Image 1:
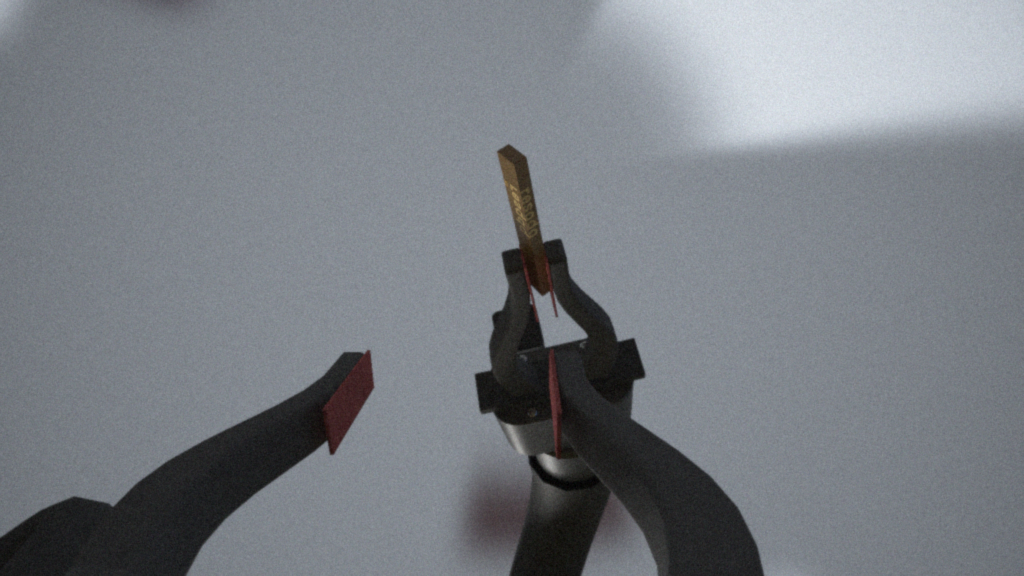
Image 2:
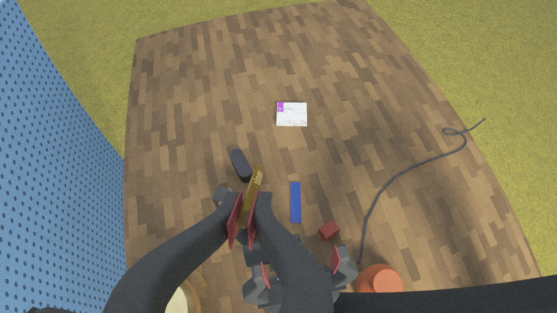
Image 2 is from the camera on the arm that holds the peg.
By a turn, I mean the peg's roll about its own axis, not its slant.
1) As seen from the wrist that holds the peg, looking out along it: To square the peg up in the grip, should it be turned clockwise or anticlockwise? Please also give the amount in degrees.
28 degrees anticlockwise
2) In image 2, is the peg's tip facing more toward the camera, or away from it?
Away
